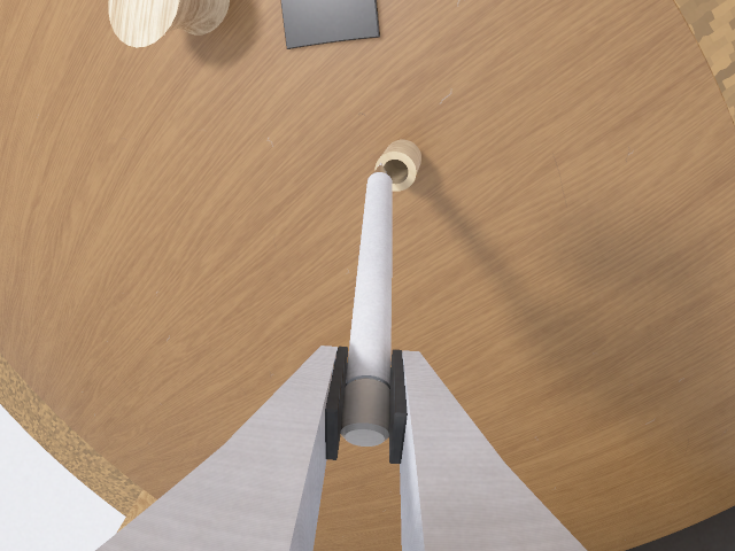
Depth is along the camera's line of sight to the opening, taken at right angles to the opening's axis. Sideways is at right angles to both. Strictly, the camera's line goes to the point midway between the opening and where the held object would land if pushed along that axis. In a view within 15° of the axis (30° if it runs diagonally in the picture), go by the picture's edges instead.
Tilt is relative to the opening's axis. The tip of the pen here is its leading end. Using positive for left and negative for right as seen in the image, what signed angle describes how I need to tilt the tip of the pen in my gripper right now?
-12.5°

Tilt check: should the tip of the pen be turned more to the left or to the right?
right

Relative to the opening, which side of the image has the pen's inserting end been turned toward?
Left

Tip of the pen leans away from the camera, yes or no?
No

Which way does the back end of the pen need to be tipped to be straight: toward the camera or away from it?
The back end needs to be tipped toward the camera.

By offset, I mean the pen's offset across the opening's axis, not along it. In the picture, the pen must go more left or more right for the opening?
More right

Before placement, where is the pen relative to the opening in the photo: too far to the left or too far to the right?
It's too far to the left.

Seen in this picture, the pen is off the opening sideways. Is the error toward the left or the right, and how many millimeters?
Toward the left, 7.8 mm

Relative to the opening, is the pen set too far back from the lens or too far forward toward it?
Too far forward toward the lens, 1.9 mm.
